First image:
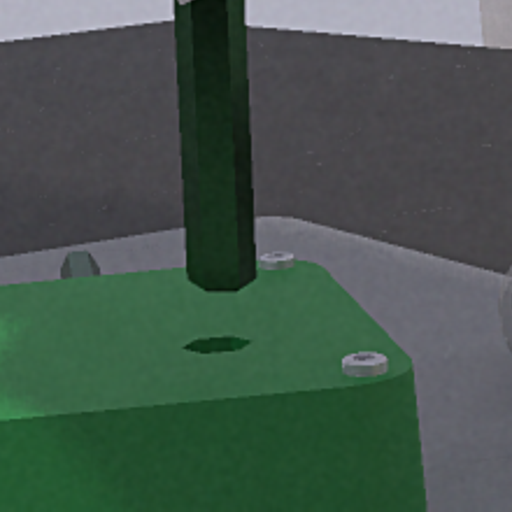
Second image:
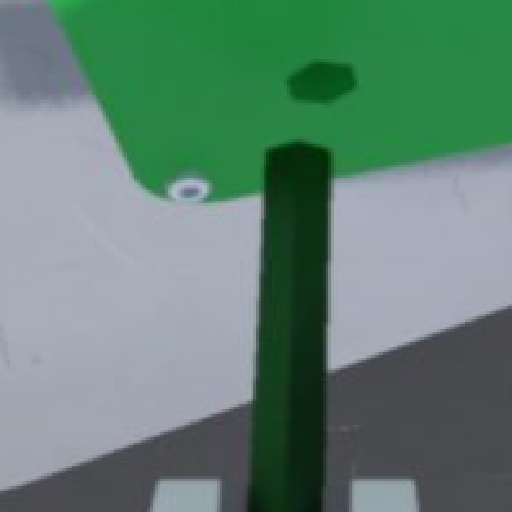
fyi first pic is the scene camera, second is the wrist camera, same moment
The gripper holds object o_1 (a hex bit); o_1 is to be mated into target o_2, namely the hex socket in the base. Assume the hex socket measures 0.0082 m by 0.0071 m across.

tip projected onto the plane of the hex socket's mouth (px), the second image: (290, 94)
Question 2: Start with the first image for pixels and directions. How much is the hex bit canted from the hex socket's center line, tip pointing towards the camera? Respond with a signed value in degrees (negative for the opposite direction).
-8
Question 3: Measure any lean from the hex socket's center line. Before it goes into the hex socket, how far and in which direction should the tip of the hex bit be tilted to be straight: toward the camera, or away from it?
8° toward the camera
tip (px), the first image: (222, 282)
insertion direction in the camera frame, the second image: [-0.15, -0.74, 0.66]
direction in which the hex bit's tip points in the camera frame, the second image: [0.00, -0.78, 0.62]
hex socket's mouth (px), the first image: (217, 344)
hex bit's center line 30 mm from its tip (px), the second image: (289, 441)
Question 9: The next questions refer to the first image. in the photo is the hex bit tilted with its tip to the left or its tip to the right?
left
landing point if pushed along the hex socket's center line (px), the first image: (229, 351)
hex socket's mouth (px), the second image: (322, 83)
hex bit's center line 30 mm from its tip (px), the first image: (210, 22)
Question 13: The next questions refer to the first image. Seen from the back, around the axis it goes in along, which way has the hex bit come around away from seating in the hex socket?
Clockwise
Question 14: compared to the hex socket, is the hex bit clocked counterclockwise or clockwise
clockwise
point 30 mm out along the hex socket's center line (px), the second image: (361, 341)
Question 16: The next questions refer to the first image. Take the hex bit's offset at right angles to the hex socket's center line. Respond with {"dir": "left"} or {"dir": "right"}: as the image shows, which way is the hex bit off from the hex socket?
{"dir": "right"}
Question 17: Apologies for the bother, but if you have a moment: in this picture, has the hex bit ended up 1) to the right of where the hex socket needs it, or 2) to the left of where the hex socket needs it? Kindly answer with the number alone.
1
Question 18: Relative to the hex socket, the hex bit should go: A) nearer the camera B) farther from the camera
B
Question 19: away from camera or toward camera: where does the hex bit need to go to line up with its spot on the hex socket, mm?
away from camera, 3.4 mm
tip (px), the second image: (299, 156)
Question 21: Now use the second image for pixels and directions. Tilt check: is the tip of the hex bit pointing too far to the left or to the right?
right
